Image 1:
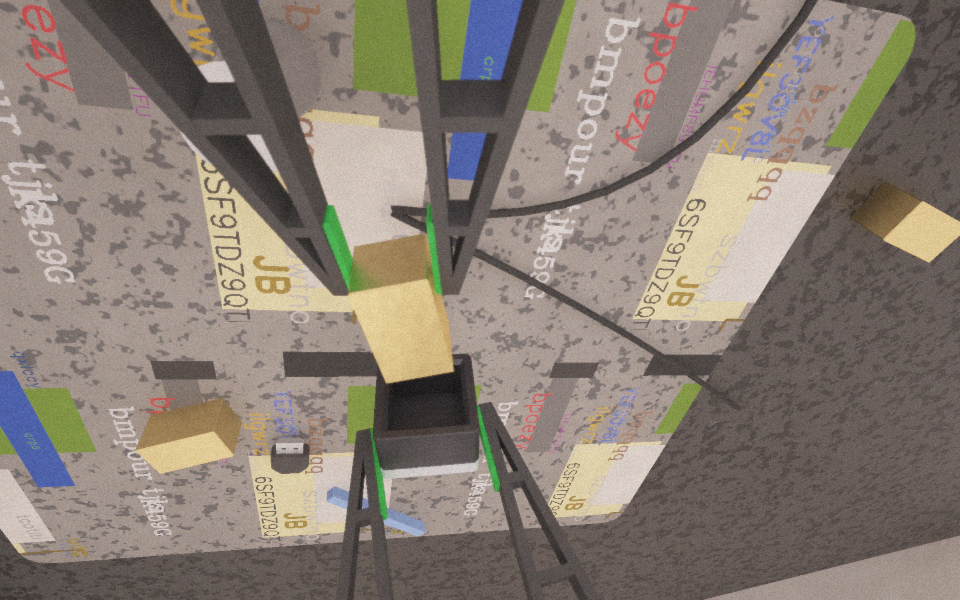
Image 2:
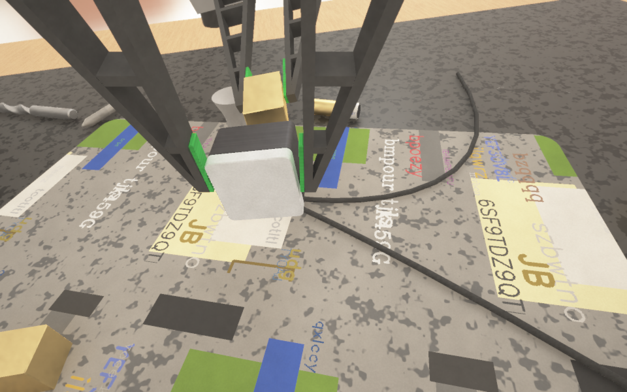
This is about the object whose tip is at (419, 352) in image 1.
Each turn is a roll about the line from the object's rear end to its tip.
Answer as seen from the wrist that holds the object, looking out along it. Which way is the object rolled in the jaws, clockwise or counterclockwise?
Counterclockwise
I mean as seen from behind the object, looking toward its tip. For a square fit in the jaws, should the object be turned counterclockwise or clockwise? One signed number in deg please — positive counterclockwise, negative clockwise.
-6.0
